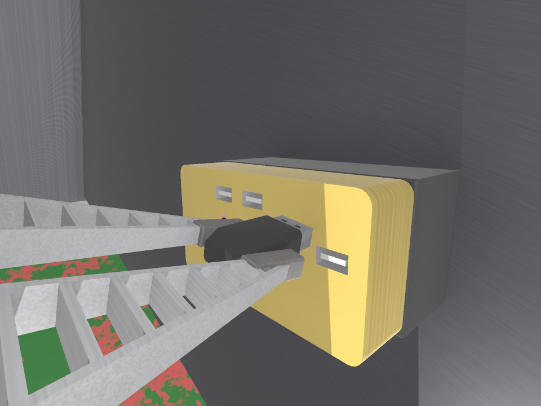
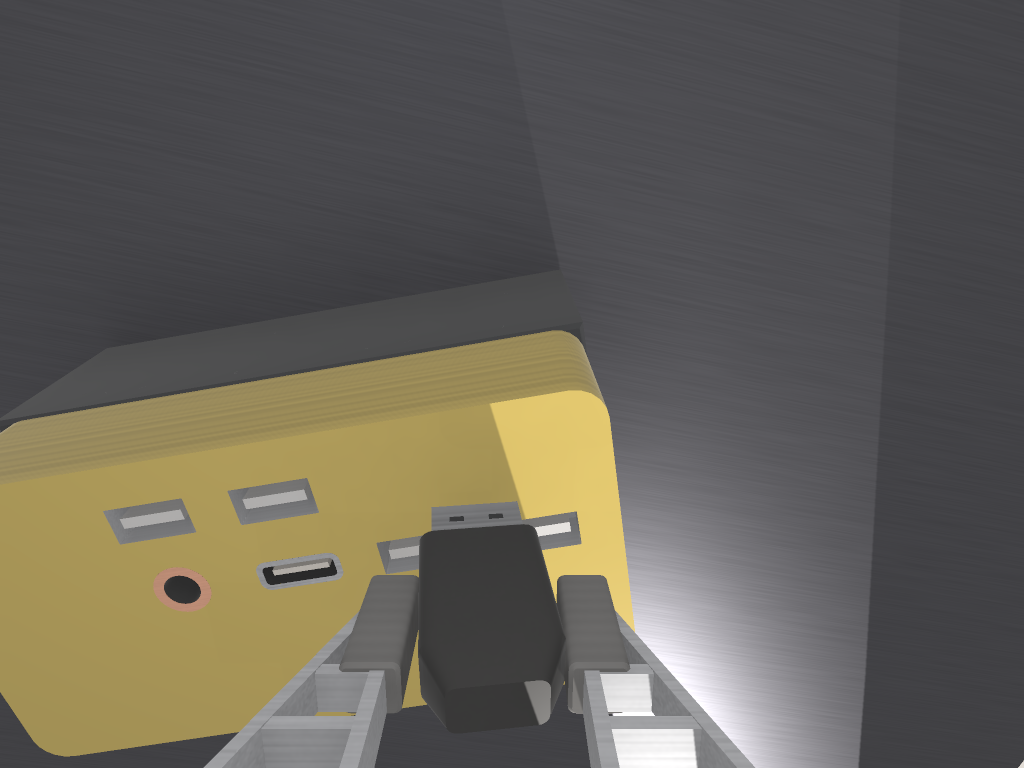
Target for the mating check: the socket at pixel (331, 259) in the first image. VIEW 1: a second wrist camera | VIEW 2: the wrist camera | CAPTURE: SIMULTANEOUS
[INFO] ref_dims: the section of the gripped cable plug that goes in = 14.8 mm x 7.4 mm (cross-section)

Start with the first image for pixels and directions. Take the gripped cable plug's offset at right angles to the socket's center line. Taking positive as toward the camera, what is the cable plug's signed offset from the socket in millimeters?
-3.8 mm
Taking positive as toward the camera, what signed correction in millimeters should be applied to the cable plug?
+3.8 mm
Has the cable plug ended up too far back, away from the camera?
Yes
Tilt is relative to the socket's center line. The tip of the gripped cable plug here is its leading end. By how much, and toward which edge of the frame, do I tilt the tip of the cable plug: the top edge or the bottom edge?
2° toward the bottom edge
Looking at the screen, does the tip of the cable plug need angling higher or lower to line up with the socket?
Lower
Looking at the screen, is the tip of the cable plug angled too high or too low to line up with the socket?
Too high
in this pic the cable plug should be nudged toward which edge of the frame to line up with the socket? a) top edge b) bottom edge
b
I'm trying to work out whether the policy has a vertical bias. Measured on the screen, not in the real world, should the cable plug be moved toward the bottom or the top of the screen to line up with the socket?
Bottom
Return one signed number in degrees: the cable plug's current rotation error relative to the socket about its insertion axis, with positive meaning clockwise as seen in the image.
10
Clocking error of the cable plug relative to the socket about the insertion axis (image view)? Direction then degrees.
CW 10 deg
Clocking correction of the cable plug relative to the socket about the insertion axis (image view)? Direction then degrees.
CCW 10 deg
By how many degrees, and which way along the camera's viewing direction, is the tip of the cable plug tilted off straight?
5° away from the camera
